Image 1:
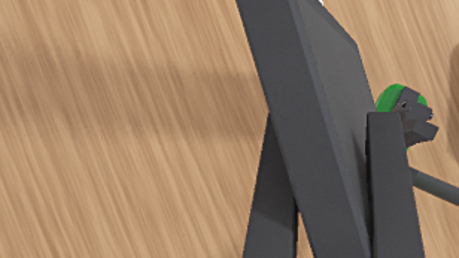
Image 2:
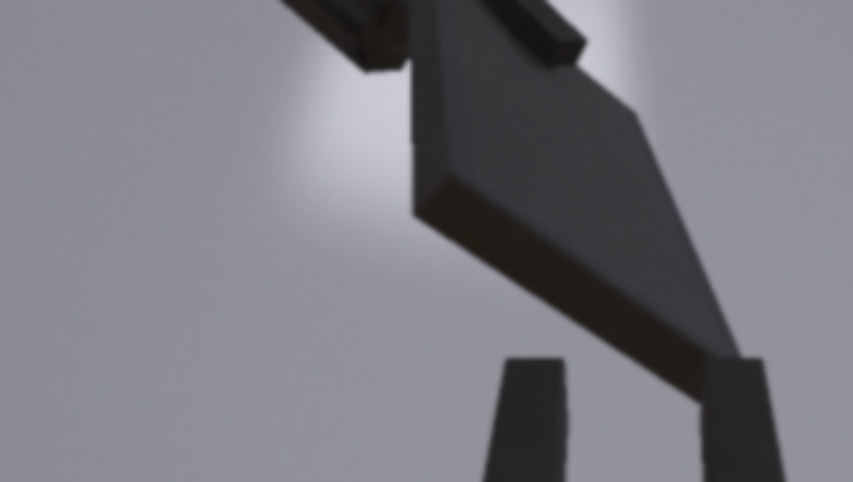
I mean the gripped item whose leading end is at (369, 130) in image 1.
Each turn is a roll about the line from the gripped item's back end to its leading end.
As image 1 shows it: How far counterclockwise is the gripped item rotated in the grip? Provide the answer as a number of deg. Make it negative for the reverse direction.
17

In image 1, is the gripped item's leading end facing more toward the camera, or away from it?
Away

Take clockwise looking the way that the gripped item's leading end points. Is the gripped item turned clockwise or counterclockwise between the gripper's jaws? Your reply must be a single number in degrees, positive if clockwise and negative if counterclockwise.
-17

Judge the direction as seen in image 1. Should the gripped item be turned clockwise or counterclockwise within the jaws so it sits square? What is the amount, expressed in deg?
17° clockwise

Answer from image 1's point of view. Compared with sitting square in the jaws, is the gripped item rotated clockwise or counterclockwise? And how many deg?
17° counterclockwise
